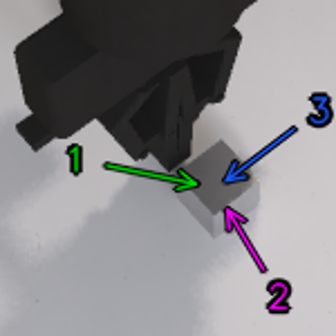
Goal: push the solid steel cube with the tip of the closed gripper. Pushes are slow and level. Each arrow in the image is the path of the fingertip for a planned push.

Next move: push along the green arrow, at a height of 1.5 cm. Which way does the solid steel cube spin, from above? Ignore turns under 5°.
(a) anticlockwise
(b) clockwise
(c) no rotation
a
